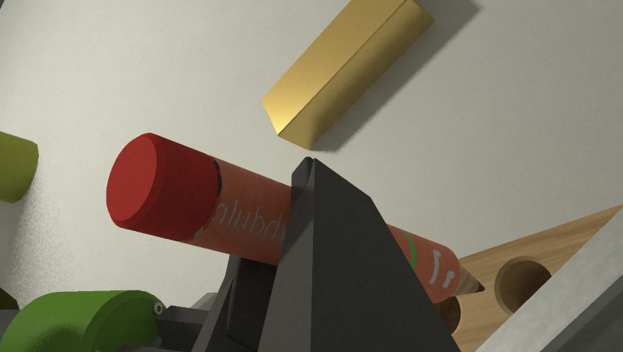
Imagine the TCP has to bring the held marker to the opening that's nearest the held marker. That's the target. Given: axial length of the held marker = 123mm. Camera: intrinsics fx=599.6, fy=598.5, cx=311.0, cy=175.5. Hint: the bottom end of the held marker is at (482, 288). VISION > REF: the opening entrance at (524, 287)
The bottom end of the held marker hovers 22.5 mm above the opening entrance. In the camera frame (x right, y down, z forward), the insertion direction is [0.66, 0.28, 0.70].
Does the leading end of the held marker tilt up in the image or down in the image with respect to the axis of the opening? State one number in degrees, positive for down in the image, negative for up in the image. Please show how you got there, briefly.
Leading end at (482, 288)
50 mm back along its center line: (389, 259)
If it were straight, that would be at (388, 258)
The difference has a component of 0.9 px down in the image
At about 4.06 px/mm, that's 0.9 / 4.06 = 0.2 mm
Its rear end leans asin(0.2 / 50) = 0° that way
Answer: 0

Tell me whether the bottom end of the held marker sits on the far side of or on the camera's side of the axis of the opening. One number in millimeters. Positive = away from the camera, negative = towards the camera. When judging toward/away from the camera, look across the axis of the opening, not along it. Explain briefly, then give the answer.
Leading end at (482, 288), opening at (524, 287)
Gap along the axis ≈ 22.5 mm
Pushed straight in, it lands at (513, 298)
Its miss has a component of 7.0 px away from the camera
Scale that way ≈ 2.96 px/mm
Offset = 7.0 / 2.96 = 2.4 mm
Answer: 2.4

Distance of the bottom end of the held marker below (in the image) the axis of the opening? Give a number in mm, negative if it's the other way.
4.7

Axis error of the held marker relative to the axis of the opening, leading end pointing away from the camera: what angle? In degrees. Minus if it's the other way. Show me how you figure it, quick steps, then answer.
If it were straight, the held marker would be seen about 27° from end-on
It's seen about 27° from end-on
Its rear end leans 27 - 27 = 0°
Answer: 0
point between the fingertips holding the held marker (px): (300, 226)
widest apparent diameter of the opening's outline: 57 px
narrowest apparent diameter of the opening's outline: 55 px
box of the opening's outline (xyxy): [498, 259, 552, 316]
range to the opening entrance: 21.3 cm
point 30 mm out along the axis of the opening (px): (482, 272)
